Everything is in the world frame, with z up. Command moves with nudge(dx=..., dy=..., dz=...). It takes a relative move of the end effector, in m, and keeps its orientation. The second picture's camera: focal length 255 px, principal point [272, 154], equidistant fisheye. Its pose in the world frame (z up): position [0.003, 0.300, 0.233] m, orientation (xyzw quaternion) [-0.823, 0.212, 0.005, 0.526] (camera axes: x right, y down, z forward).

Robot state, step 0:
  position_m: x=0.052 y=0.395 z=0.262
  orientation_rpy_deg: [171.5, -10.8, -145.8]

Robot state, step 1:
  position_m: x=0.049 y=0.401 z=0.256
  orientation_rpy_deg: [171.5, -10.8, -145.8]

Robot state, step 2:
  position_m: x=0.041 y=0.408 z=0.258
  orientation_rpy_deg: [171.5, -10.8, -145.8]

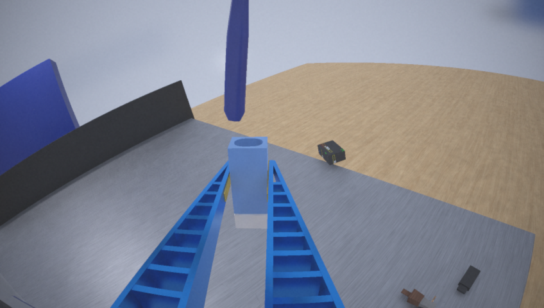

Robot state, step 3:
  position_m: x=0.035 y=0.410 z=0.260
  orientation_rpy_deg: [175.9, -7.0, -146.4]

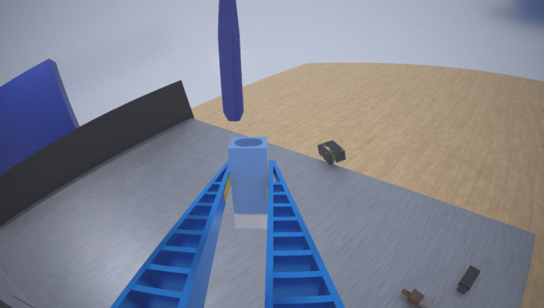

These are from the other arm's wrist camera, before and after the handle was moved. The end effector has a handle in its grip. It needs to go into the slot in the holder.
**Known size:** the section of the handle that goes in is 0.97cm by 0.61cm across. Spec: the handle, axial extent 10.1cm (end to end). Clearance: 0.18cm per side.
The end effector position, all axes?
x=0.035 y=0.410 z=0.260
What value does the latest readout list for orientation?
[175.9, -7.0, -146.4]
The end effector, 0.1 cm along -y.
nudge(dx=0.000, dy=-0.001, dz=0.000)
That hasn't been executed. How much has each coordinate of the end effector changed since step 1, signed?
x=-0.014 y=0.009 z=0.004
